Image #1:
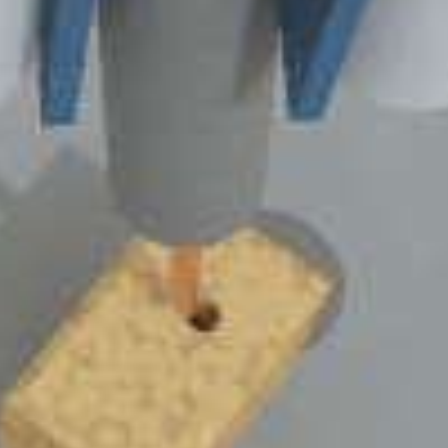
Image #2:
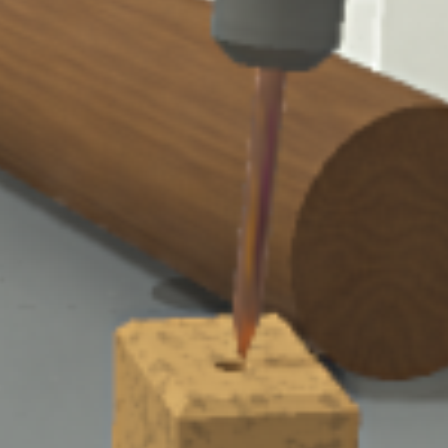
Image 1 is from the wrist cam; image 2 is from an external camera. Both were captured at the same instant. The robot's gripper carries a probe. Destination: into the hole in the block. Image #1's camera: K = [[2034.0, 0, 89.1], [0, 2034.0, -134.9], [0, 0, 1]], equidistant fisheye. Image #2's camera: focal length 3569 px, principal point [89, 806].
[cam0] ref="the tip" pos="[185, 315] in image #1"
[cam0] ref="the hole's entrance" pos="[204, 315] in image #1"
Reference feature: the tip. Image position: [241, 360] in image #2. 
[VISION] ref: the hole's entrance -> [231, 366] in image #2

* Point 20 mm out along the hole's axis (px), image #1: [239, 217]
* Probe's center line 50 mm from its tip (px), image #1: [188, 18]
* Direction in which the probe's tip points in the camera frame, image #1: [0.04, 0.55, 0.83]
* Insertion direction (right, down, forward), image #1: [-0.08, 0.56, 0.83]
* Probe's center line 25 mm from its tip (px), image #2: [272, 67]
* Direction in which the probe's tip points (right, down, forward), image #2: [-0.09, 0.94, 0.33]
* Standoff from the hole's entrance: 0.2 mm
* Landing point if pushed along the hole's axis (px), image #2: [241, 362]
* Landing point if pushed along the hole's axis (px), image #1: [185, 316]
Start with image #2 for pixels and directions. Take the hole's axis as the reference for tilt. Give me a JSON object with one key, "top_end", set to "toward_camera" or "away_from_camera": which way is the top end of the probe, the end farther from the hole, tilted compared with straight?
{"top_end": "away_from_camera"}
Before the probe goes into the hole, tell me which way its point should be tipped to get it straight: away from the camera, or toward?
Away
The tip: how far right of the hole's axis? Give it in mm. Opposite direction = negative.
0.9
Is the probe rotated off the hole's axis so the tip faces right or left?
Left
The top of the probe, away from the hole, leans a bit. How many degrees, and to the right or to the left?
4° to the right
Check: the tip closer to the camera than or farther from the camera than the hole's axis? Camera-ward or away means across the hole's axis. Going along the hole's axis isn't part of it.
Farther
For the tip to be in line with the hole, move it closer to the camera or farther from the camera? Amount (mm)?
Closer, 1.3 mm
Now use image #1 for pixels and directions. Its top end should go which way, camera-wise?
Away from the camera.
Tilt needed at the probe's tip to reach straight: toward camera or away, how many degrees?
Toward, 3°
